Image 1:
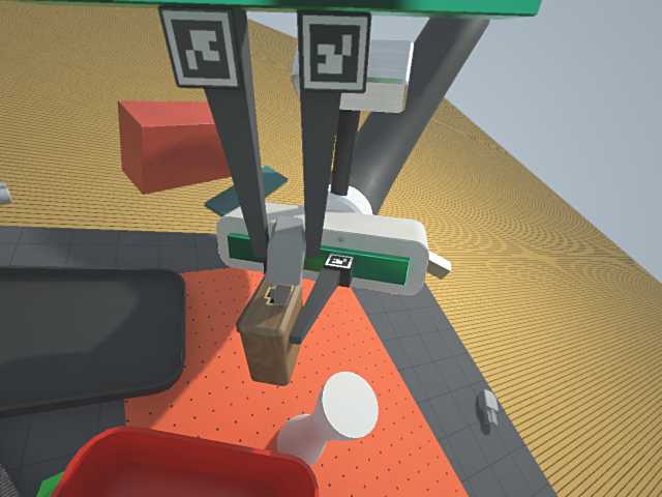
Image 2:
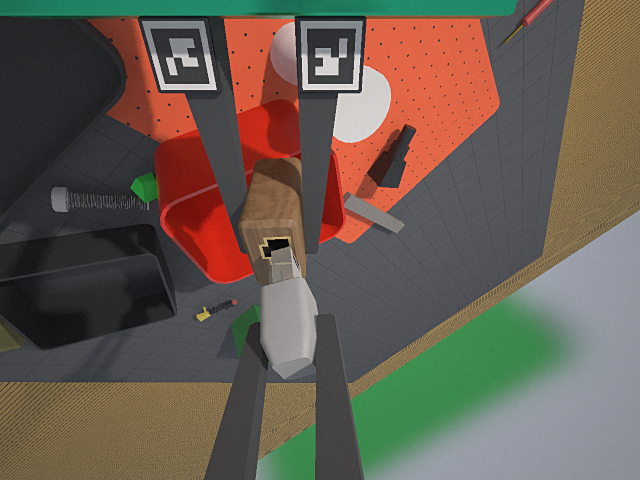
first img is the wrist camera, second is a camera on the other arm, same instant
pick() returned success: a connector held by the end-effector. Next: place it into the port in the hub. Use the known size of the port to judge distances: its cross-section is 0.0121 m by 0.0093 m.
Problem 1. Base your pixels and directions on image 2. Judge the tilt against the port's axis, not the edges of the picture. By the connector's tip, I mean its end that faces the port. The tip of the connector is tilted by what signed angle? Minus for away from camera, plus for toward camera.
-2°
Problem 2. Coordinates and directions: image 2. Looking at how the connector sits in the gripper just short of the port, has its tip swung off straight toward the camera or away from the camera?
Its tip has swung 2° away from the camera.
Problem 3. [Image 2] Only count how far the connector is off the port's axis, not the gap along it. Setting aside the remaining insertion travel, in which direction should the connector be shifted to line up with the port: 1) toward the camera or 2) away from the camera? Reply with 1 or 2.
1
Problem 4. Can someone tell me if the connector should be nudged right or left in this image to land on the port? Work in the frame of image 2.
It should be nudged left.
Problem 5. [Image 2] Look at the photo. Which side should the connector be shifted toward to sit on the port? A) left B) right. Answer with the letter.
A
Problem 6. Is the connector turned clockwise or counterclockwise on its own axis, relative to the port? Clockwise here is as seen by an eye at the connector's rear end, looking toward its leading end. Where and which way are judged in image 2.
counterclockwise
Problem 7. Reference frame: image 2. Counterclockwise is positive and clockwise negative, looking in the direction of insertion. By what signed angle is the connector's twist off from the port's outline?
+11°
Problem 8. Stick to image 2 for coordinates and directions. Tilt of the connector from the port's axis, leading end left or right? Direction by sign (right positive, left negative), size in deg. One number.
-8
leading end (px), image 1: [283, 296]
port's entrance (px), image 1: [280, 294]
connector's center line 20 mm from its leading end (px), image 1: [286, 261]
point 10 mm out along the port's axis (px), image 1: [279, 277]
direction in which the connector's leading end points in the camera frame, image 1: [-0.16, 0.78, 0.60]
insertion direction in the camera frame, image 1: [-0.02, 0.81, 0.59]
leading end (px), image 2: [286, 259]
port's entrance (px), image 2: [280, 251]
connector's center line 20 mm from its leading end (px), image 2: [290, 309]
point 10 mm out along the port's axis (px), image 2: [277, 274]
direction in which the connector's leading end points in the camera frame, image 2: [-0.15, -0.71, 0.69]
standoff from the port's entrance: 2 mm
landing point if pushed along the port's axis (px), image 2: [286, 255]
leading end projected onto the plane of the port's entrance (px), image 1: [283, 298]
